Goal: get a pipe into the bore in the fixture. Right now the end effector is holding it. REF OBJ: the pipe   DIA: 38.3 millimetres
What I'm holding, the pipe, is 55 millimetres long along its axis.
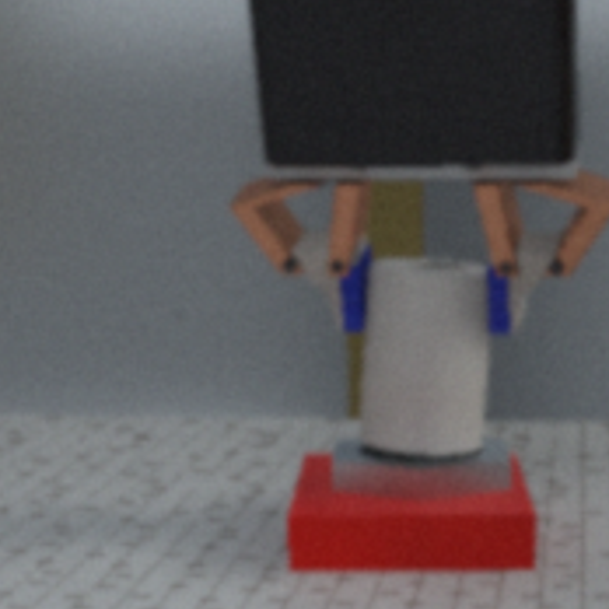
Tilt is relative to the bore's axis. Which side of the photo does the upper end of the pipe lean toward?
The right.
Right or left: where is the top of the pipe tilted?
right
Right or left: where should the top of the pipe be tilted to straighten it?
left
